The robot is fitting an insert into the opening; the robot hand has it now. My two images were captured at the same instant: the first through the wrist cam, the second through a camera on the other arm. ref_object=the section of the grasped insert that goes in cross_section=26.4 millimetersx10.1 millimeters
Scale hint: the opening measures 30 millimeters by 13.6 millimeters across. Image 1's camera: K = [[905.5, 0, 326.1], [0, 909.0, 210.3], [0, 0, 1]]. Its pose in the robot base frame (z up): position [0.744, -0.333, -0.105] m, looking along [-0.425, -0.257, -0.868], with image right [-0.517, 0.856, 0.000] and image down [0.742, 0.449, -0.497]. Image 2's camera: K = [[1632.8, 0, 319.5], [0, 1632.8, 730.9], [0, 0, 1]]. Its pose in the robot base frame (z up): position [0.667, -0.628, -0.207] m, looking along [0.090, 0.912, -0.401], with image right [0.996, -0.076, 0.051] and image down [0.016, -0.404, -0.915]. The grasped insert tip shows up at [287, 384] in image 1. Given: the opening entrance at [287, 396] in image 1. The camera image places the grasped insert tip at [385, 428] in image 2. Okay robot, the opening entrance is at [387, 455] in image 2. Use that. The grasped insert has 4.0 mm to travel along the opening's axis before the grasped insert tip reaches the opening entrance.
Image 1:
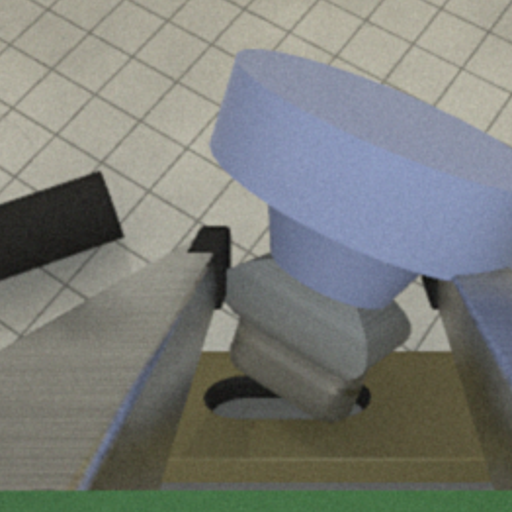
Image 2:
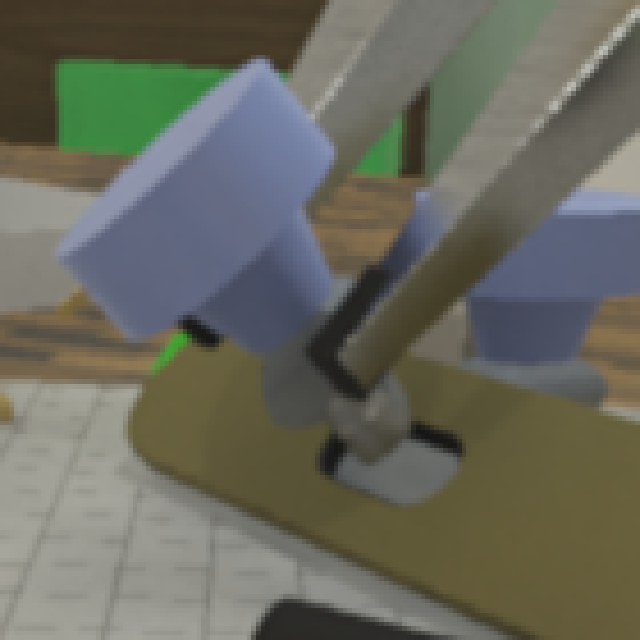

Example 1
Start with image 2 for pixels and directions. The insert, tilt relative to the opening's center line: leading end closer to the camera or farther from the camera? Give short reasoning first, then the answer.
If it were straight, the insert would be seen about 56° from end-on
It's seen about 74° from end-on
Its tail end leans 74 - 56 = 18° farther from the camera, so its leading end points closer to the camera
Final answer: Closer

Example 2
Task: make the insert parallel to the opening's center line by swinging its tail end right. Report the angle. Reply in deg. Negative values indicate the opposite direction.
6

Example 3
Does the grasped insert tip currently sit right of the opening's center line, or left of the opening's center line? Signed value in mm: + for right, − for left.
2.2

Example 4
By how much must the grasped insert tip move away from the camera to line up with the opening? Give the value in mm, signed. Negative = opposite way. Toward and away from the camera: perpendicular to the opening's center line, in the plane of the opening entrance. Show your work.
Image 2: leading end at [385, 428], opening at [387, 455]
Image 1: leading end at [287, 384], opening at [287, 396]
Let g be the gap along the axis, d the offset away from image 2's camera, and s the offset to the right in image 2
s ≈ 2.2 mm
In image 2 it looks 3.9 mm out along the axis: 0.82 g + 0.58 d = 3.9
In image 1 it looks 0.0 mm across the axis (right is positive): 0.91 d - 0.42 s = 0.0
Solving: g = 4.0 mm, d = 1.0 mm
Final answer: -1.0

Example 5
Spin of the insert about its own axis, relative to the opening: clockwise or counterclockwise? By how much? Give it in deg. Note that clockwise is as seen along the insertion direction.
Clockwise, 29°

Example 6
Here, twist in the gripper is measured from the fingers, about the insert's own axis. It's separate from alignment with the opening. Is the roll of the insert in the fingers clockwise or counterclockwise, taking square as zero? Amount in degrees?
Clockwise, 30°

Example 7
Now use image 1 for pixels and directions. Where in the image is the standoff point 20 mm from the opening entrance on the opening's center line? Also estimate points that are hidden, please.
[286, 300]

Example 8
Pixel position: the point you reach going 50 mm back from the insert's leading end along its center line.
[380, 139]

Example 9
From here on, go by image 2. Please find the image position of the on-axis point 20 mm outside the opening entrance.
[328, 368]

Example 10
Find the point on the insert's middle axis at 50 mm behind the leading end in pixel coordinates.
[178, 180]

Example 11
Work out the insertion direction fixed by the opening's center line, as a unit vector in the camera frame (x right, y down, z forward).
[0.49, 0.57, 0.66]

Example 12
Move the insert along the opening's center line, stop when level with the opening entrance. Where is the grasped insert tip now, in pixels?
[396, 445]

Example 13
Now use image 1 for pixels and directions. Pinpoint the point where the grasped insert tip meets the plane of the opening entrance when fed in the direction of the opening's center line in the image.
[287, 402]

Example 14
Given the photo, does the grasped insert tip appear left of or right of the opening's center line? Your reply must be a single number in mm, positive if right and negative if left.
0.0

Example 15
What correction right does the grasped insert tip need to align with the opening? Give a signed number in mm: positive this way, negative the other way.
0.0
